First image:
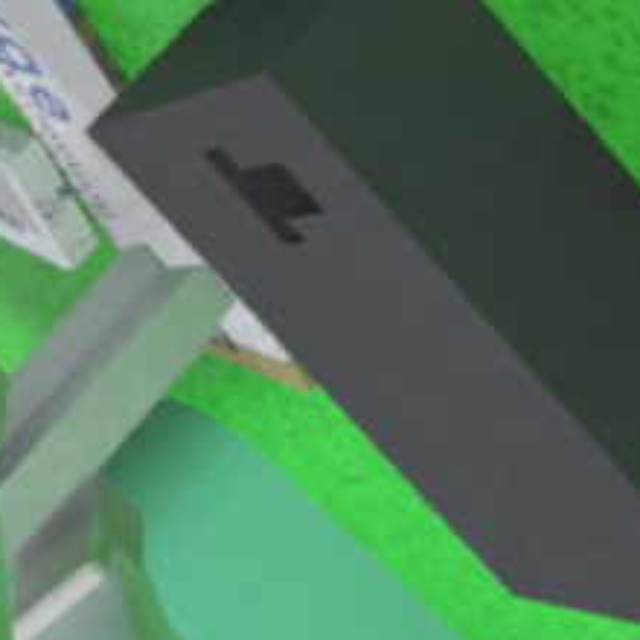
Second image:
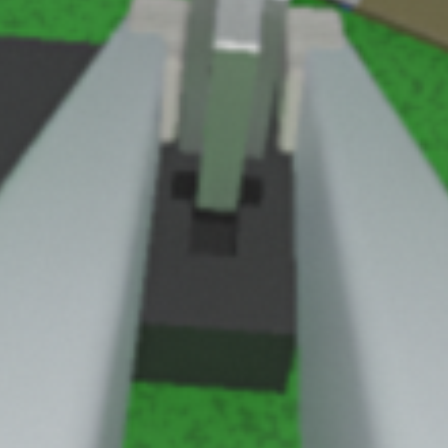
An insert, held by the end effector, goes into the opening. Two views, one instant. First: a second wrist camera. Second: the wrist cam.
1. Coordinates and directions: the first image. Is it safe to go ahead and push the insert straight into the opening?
Yes. It's lined up and straight, so push it straight in.
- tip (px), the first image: [194, 283]
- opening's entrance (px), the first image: [271, 193]
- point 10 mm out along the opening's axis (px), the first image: [193, 280]
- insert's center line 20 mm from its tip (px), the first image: [26, 470]
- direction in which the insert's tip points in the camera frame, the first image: [0.65, -0.68, 0.34]
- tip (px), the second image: [219, 172]
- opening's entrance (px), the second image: [215, 213]
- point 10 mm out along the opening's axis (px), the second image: [220, 171]
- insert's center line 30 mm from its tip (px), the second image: [238, 12]
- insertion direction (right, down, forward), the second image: [-0.08, 0.62, 0.78]
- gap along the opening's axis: 10.2 mm
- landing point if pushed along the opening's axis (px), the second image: [213, 215]
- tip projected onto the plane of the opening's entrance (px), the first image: [274, 194]
